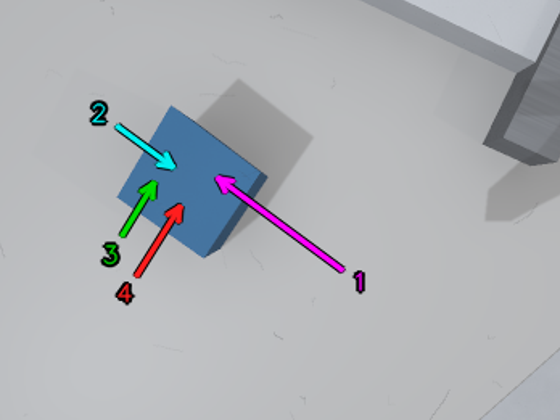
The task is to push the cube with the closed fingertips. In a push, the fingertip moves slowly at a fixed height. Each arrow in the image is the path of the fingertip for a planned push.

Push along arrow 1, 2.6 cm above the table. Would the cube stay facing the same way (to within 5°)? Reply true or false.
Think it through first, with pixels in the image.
The push goes from [341, 269] to [218, 178].
In the image, it goes mostly left.
The center of mass is at [199, 186]. Projected to the push's height, it's at [195, 185].
The push's line passes above the center of mass.
Pushing left, above the center of mass, turns it counterclockwise.
Answer: false
